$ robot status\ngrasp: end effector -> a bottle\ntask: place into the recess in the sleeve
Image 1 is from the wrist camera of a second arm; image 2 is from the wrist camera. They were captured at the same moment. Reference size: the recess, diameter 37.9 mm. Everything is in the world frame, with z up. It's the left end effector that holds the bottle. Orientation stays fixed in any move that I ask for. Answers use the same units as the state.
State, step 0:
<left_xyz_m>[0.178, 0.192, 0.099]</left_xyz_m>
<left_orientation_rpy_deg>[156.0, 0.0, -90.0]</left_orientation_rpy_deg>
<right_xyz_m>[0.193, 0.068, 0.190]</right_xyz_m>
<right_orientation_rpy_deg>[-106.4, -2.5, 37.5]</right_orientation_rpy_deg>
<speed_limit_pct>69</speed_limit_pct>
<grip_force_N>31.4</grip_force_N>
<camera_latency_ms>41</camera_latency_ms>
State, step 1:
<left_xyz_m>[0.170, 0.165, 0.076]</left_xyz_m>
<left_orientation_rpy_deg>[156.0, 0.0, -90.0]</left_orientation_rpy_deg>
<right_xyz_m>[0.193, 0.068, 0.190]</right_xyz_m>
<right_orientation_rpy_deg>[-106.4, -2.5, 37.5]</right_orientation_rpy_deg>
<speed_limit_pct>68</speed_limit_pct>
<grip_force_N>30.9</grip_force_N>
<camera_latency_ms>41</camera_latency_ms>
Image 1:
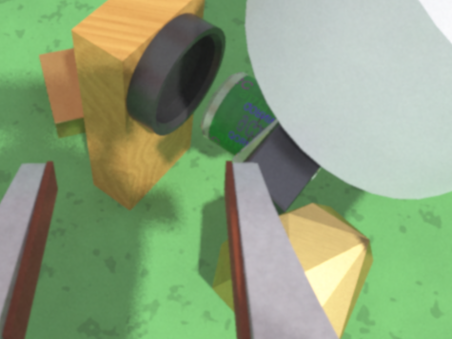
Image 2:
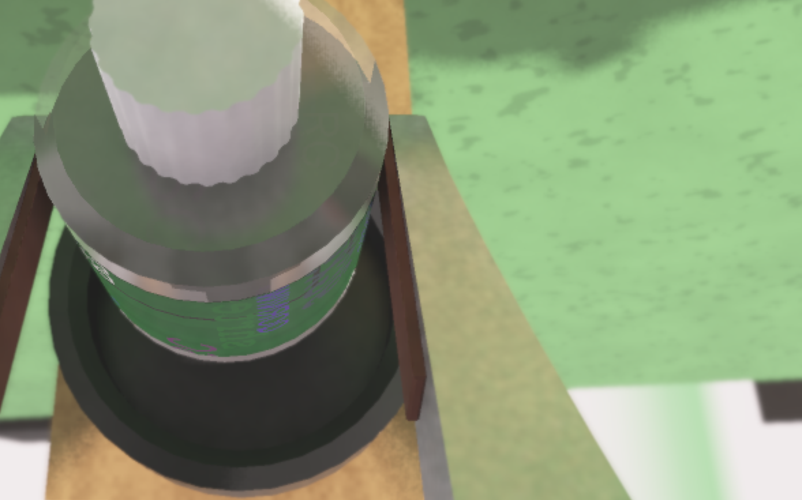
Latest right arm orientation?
[-106.4, -2.5, 37.5]
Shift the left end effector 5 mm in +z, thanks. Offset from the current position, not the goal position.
[0.000, 0.000, 0.005]
